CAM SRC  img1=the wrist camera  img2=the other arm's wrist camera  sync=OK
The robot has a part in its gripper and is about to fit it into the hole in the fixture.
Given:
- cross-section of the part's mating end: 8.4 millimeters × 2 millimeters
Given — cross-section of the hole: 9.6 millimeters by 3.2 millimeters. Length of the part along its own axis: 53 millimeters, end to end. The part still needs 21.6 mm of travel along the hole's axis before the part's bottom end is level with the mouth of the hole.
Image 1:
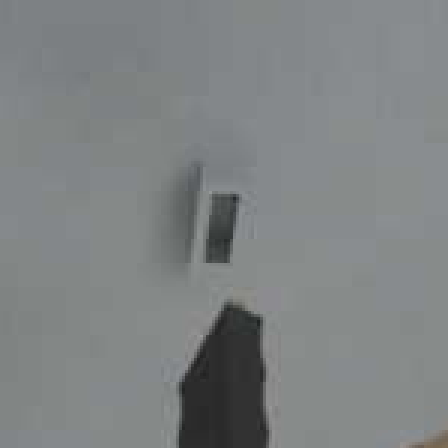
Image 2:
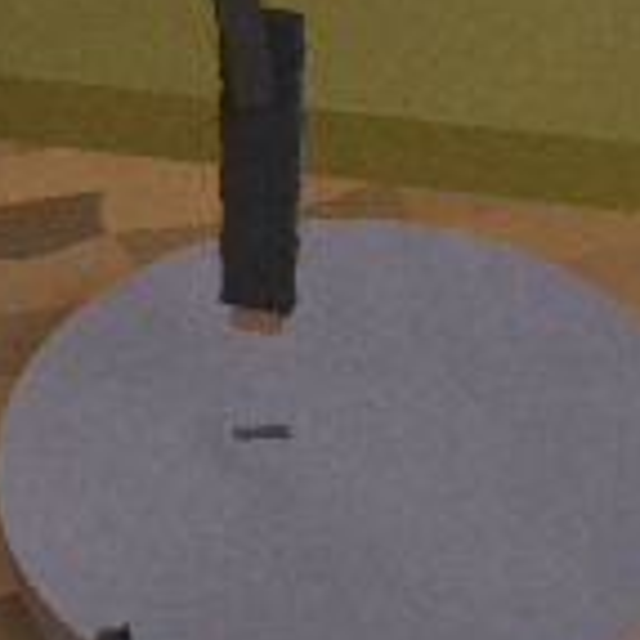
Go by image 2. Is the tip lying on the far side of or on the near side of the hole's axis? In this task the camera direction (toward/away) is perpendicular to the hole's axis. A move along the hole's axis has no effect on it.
far side

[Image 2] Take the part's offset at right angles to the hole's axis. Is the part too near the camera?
No

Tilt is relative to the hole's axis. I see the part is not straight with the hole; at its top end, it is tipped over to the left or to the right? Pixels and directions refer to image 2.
It is tipped to the right.

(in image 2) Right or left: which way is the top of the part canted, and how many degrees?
Right, 3.7 degrees

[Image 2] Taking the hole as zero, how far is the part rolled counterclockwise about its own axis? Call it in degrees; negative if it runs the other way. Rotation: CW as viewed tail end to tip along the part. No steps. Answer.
-19.7

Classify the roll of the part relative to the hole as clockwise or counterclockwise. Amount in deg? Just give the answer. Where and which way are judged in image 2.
clockwise, 19.7°

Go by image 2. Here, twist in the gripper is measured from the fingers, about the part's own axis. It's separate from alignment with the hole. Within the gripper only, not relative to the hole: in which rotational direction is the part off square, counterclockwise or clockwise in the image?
Clockwise

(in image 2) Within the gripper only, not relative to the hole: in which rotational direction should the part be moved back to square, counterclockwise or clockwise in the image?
Counterclockwise

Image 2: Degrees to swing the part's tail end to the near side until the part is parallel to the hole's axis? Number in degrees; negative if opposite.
4.2

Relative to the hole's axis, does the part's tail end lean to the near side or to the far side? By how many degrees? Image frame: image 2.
far side, 4.2°
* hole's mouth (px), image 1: x=221, y=229
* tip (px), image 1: x=219, y=327
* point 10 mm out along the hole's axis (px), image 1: x=227, y=275
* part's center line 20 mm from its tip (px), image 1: x=221, y=430
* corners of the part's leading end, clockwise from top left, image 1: x=228, y=296, x=244, y=302, x=211, y=359, x=196, y=352
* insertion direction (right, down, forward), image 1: [-0.01, -0.67, 0.74]
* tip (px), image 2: x=258, y=328
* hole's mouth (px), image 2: x=261, y=432
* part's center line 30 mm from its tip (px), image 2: x=260, y=162
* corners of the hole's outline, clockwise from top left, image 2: x=233, y=427, x=289, y=424, x=290, y=437, x=233, y=440
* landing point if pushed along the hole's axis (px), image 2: x=264, y=425
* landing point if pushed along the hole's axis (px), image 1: x=206, y=224

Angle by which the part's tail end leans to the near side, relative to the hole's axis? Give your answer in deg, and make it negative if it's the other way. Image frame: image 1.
4.5

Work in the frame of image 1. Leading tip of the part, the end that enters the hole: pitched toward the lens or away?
Away
